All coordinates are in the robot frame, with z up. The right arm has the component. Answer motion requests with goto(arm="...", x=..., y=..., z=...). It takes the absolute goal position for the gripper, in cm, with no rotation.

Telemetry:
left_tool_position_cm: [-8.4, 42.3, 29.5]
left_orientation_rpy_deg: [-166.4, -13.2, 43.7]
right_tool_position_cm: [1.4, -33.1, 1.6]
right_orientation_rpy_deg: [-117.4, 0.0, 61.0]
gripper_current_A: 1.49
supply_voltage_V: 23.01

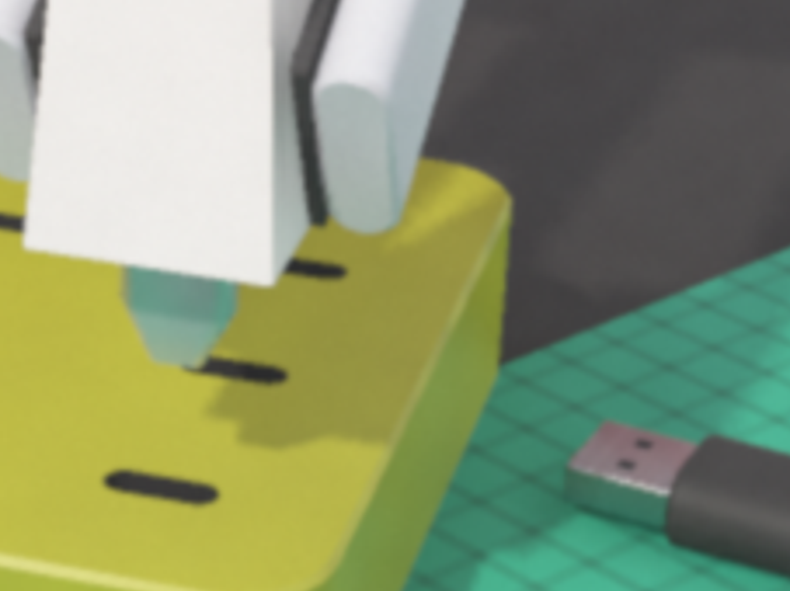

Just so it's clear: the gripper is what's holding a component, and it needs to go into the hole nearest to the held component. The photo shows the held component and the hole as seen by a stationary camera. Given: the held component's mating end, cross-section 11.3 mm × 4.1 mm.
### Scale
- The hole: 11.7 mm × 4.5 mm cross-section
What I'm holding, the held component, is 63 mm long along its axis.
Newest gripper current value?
1.49 A
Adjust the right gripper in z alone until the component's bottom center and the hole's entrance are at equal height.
goto(arm="right", x=1.4, y=-33.1, z=0.0)
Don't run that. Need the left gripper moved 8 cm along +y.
goto(arm="left", x=-8.4, y=50.3, z=29.5)
